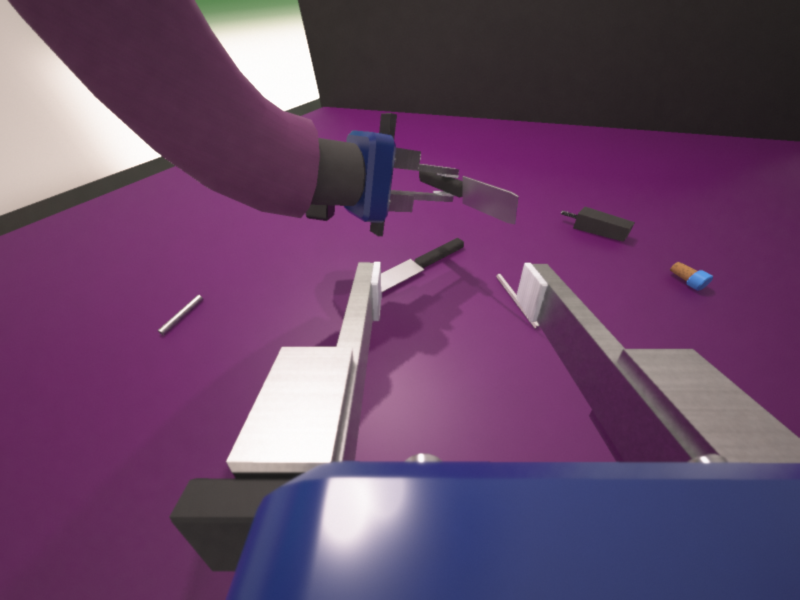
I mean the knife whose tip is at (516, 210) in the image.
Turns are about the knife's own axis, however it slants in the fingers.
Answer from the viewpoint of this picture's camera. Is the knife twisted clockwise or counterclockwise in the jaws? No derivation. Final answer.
Counterclockwise
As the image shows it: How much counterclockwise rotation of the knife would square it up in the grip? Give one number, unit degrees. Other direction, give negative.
-20
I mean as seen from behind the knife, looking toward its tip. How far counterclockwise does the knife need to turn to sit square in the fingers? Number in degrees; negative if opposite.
20
